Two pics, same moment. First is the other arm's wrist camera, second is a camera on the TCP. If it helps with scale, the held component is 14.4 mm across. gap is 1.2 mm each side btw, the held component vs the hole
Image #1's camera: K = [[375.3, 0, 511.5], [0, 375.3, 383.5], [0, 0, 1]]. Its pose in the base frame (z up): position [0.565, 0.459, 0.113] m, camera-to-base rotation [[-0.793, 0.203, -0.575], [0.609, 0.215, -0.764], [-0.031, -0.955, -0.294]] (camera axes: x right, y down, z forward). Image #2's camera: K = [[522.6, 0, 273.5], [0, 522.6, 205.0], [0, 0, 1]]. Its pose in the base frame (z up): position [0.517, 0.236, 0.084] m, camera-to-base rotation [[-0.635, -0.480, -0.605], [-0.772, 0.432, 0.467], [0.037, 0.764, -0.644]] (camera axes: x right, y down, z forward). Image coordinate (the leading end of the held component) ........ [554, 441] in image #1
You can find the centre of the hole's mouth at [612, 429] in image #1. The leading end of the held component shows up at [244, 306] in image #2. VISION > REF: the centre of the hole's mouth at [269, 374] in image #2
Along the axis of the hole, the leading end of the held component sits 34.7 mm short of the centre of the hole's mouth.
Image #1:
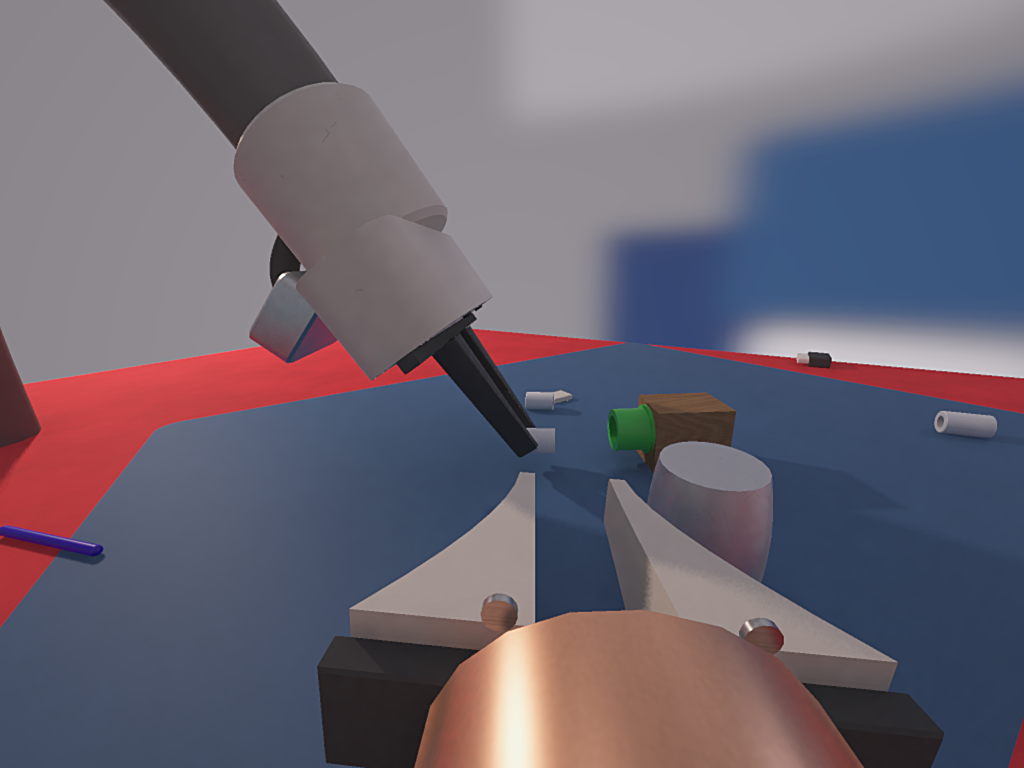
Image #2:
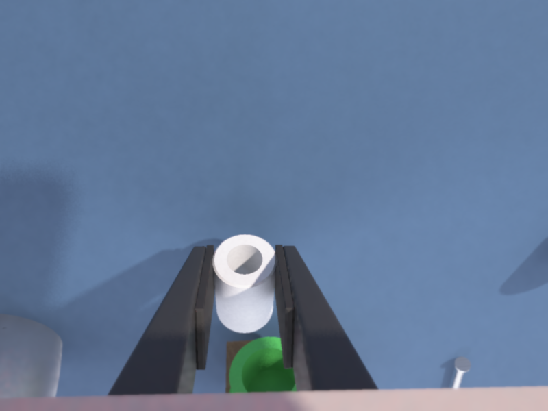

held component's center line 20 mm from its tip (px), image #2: [244, 264]

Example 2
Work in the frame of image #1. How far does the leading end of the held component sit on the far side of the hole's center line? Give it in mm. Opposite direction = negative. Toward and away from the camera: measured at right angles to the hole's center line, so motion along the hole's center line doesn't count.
-2.3
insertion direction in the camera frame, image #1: [1.00, -0.03, 0.00]
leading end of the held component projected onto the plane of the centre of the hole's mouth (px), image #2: [254, 362]

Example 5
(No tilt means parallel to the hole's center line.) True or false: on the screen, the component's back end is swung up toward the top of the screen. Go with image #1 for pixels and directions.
True

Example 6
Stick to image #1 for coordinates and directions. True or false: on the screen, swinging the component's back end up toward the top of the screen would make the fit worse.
True
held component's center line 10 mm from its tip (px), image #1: [537, 440]
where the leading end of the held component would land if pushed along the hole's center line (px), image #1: [614, 439]
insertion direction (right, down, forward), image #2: [0.04, 0.64, 0.76]

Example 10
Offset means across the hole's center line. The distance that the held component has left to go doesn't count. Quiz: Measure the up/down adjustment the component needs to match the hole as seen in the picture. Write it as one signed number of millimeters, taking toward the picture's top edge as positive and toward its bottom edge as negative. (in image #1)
+5.4 mm
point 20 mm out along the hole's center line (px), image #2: [265, 345]

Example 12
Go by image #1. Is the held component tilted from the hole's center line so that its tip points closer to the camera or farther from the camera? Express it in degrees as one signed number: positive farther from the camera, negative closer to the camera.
-4

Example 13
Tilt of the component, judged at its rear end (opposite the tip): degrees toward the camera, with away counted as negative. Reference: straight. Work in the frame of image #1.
-4°
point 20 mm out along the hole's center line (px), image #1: [578, 430]
